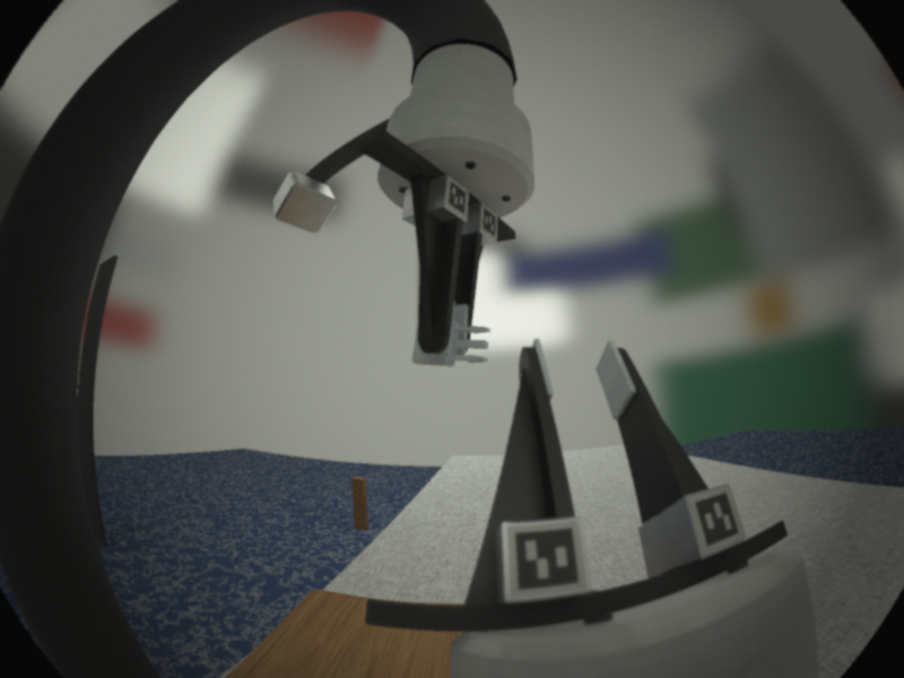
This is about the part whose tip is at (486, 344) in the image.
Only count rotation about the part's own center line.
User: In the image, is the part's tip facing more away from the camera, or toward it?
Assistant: toward
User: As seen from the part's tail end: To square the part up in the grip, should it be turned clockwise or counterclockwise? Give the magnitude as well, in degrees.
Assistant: clockwise, 7°
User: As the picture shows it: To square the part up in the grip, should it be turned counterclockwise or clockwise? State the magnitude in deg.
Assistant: counterclockwise, 7°
